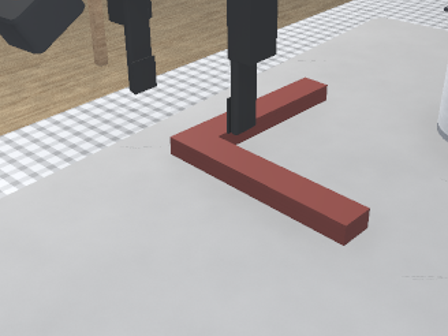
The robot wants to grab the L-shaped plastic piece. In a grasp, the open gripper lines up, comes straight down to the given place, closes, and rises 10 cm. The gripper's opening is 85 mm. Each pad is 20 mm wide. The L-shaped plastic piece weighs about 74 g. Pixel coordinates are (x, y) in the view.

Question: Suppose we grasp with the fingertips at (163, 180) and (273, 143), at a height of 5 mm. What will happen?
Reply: It's held firmly, and lifts cleanly.
